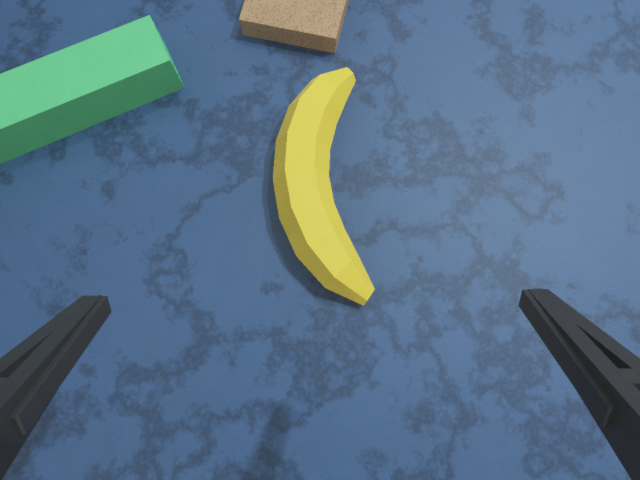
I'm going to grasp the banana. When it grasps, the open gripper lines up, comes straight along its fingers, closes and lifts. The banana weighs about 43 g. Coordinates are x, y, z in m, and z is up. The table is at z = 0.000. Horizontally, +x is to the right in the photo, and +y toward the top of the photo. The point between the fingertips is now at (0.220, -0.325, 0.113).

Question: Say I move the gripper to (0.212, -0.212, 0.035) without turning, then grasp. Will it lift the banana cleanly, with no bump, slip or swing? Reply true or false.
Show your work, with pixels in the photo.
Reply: Open fingertips: (199, 68) and (402, 64)
Their height above the table: 0.035 m
Way in: clear.
Between the pads: nothing. They close 0.017 m to the side of it.
Answer: false

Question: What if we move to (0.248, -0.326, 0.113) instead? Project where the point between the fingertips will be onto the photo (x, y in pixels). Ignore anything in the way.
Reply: (441, 307)

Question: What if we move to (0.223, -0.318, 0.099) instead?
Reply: (327, 278)

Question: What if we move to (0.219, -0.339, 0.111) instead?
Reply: (311, 367)

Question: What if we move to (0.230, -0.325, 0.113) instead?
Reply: (357, 300)

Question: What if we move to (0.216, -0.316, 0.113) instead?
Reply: (295, 260)

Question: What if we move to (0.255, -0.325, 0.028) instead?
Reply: (403, 321)

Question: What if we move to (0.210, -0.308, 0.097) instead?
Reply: (279, 243)
